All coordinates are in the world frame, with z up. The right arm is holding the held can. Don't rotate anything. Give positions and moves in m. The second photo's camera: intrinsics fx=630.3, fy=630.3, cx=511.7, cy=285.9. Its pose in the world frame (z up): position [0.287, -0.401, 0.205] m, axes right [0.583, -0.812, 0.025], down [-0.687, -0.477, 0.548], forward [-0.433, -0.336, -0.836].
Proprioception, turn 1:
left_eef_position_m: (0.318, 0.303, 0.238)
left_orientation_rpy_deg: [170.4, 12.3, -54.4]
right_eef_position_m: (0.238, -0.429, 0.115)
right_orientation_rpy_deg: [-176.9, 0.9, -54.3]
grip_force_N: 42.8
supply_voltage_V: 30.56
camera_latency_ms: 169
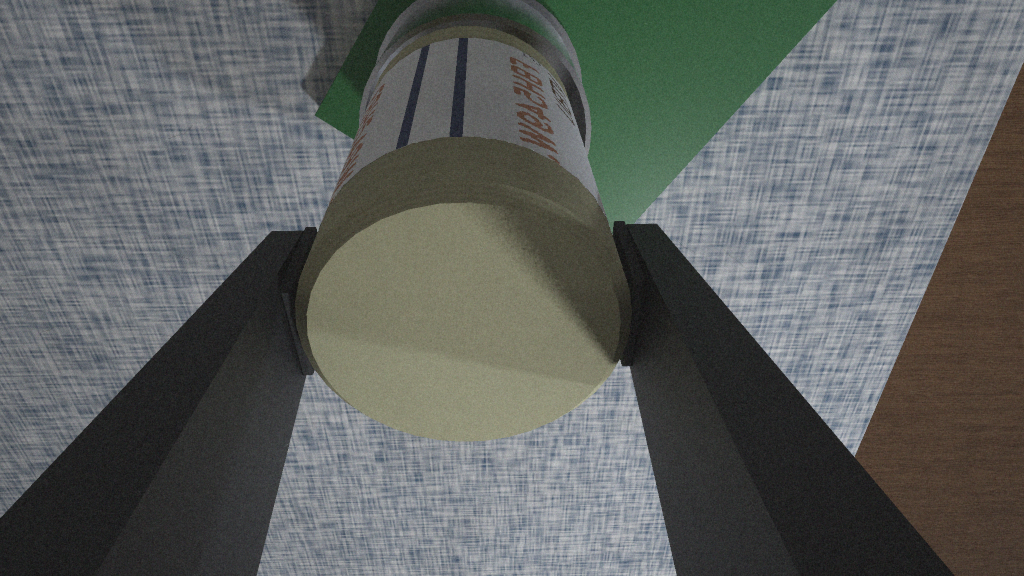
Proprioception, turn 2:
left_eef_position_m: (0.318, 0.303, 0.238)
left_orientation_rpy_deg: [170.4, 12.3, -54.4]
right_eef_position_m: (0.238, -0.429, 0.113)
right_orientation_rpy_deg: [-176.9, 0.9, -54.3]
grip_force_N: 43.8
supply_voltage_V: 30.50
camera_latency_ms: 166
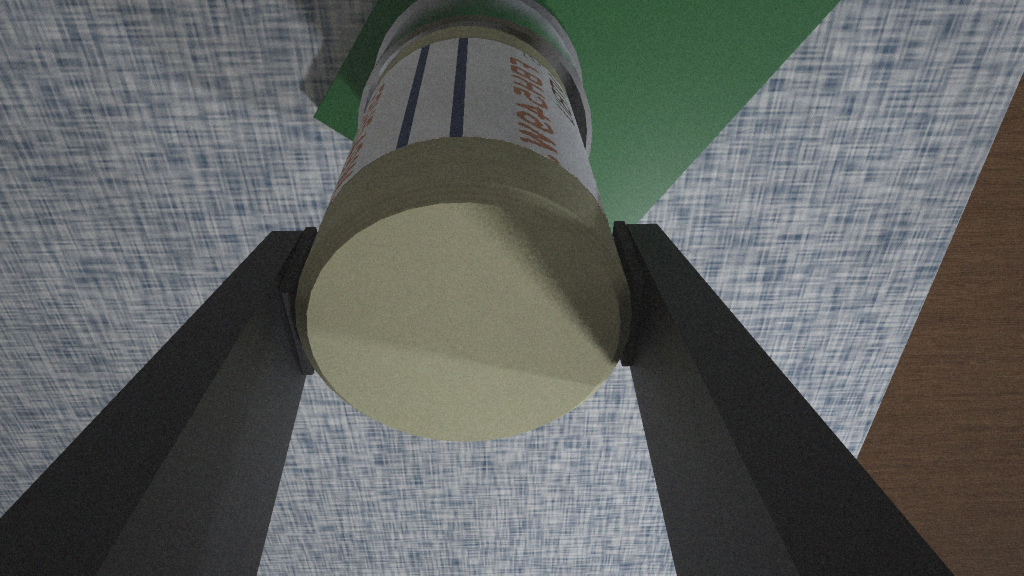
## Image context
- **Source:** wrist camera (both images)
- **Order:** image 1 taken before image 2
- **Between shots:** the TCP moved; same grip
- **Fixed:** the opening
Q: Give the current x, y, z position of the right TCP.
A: (0.238, -0.429, 0.113)
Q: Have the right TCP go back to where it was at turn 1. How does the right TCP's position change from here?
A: (0.000, 0.000, 0.002)
